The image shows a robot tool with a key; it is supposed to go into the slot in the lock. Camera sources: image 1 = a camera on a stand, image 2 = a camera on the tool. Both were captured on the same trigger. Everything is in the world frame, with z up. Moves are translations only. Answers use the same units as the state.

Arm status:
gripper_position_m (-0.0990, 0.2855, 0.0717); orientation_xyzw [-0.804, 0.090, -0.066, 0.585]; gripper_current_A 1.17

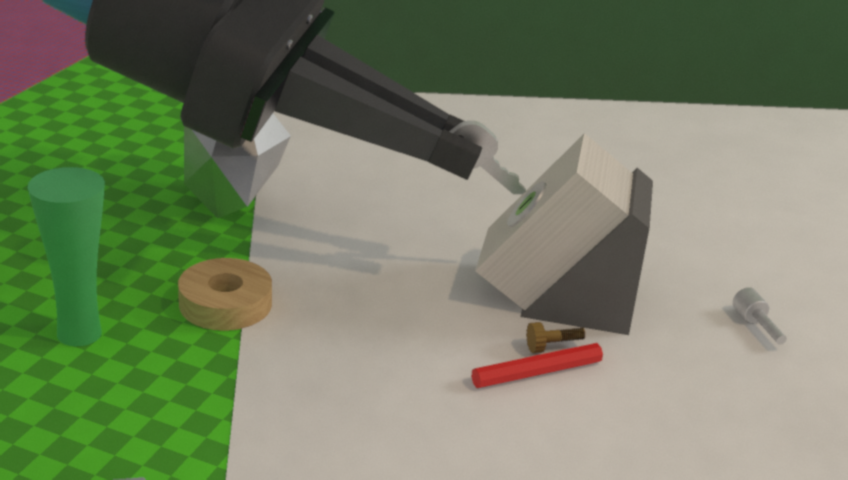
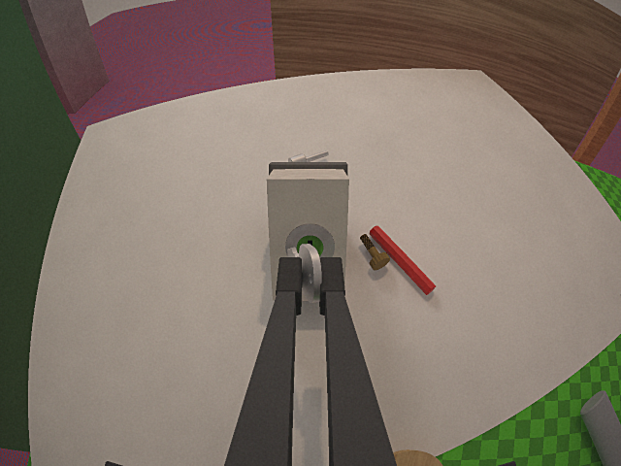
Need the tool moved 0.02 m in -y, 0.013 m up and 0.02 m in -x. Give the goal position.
(-0.1190, 0.2655, 0.0847)
